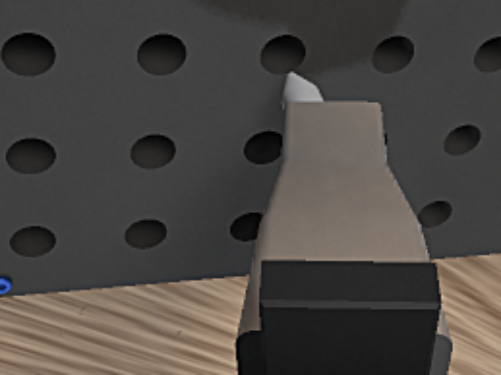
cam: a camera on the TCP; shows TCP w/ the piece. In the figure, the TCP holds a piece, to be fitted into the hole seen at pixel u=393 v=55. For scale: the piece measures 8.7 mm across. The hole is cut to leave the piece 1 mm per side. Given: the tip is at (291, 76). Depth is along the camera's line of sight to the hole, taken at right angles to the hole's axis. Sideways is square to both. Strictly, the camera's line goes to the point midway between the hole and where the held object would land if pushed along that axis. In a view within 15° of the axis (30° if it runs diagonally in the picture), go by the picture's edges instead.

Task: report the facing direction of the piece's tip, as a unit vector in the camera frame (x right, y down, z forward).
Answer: [-0.27, -0.64, 0.72]
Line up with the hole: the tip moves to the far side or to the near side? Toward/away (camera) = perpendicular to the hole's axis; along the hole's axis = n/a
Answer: far side
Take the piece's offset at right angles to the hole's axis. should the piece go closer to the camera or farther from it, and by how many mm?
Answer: farther from the camera, 10 mm
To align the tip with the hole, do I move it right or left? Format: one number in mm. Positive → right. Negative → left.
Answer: +23
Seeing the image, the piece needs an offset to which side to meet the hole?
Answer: The right
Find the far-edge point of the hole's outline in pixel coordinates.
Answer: (400, 70)
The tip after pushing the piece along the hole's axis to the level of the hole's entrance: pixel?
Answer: (288, 71)
